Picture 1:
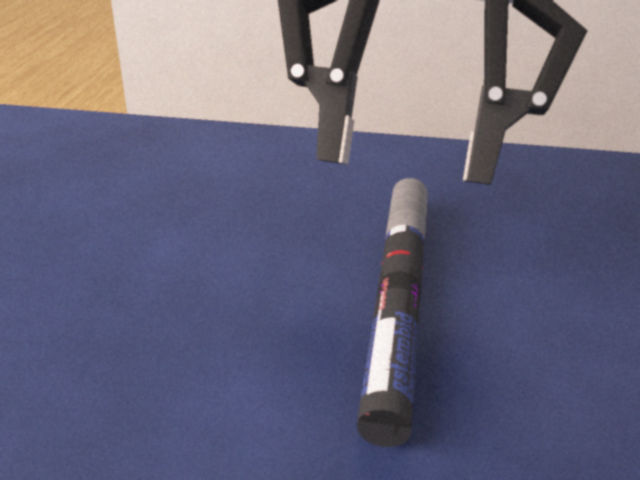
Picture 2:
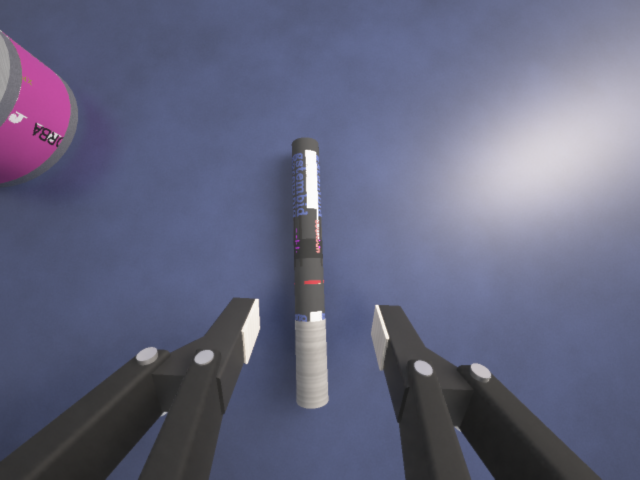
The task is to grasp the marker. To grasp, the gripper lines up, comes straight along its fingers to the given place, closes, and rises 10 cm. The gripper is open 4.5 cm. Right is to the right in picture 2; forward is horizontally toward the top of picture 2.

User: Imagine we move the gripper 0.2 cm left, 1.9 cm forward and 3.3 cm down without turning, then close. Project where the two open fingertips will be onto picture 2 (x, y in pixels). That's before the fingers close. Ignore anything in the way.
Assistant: [271, 267] and [354, 272]

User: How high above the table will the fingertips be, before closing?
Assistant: 1.0 cm

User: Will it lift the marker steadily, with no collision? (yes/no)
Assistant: yes
